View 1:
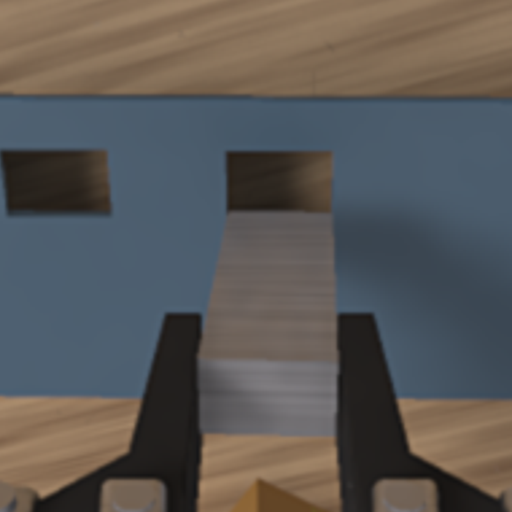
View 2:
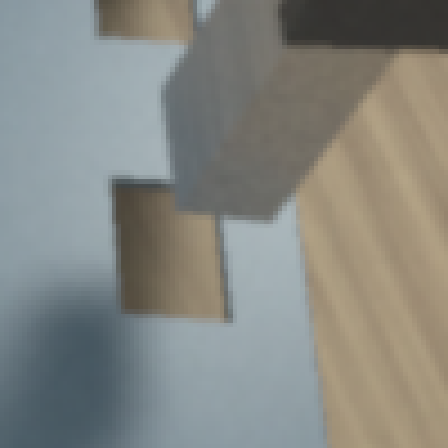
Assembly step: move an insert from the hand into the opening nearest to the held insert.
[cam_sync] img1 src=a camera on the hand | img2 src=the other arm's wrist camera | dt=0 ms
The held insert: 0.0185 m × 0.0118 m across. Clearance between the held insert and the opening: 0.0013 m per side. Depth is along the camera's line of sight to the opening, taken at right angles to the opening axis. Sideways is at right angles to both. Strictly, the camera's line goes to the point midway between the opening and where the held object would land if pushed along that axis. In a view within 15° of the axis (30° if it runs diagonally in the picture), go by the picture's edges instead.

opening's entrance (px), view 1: (279, 184)
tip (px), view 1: (280, 242)
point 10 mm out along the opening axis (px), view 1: (279, 207)
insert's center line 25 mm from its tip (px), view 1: (275, 305)
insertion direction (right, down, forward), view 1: [0.00, -0.51, 0.86]
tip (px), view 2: (214, 155)
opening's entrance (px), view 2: (169, 248)
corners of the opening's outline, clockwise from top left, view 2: (109, 176), (217, 184), (233, 322), (120, 313)
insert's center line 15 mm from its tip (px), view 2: (264, 83)
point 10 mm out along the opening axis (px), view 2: (193, 208)
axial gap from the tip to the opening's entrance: 22 mm
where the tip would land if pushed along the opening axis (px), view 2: (162, 246)
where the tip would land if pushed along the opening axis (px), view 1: (278, 189)
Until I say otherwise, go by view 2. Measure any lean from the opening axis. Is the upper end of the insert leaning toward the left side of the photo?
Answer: No
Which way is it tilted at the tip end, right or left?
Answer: left
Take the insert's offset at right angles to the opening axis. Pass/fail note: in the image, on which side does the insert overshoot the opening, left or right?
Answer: Left
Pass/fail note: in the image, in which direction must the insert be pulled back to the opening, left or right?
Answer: Right
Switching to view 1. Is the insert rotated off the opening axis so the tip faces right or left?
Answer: right
